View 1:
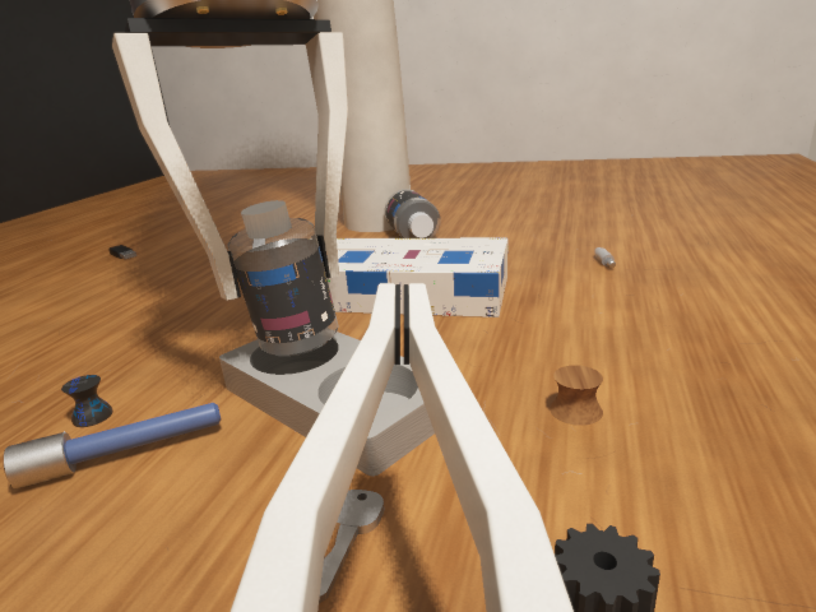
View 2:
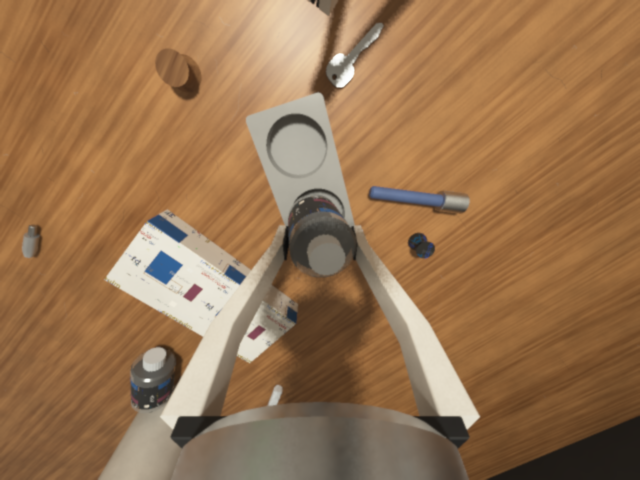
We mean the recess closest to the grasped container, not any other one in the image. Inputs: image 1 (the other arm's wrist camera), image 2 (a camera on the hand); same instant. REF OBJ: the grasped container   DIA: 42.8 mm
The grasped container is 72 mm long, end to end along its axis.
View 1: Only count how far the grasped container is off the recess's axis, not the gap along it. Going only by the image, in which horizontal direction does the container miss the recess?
Rightward

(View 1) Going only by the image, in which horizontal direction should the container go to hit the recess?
Leftward

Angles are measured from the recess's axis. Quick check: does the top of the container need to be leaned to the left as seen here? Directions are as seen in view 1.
No.

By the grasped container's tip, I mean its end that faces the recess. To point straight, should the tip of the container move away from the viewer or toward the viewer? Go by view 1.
toward

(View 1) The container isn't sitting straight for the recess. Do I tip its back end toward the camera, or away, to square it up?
Away
